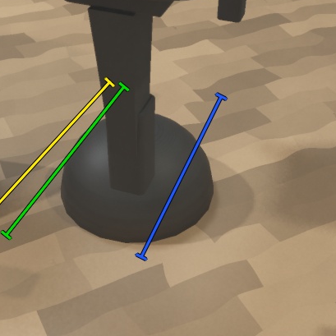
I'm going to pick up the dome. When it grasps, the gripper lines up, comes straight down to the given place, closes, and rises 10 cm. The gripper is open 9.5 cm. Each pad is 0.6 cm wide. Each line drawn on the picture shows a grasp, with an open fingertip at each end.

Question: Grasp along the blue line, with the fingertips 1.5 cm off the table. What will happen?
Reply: It slips out as the fingers close.
